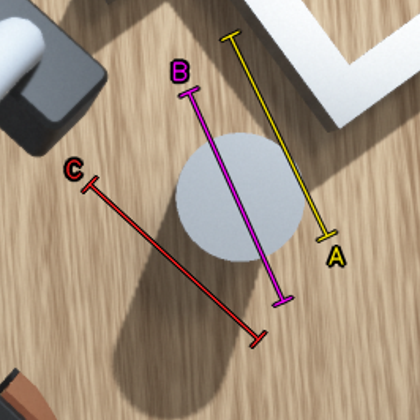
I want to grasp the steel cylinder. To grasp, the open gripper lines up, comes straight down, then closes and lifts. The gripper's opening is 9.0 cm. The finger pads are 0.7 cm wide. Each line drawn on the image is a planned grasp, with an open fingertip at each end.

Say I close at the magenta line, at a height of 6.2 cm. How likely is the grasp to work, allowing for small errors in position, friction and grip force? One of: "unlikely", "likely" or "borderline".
likely
